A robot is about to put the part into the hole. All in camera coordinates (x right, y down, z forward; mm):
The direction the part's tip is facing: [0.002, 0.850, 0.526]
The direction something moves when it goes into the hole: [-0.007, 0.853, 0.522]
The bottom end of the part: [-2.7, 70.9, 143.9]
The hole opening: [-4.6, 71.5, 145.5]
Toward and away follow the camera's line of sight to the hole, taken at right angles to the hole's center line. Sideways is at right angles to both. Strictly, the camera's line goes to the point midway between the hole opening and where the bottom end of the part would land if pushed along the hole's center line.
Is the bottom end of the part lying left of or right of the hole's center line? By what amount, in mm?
1.9 mm right
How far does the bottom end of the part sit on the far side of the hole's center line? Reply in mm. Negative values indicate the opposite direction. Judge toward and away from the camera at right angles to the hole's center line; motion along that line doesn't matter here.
-1.1
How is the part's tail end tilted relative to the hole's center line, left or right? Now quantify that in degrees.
0 degrees
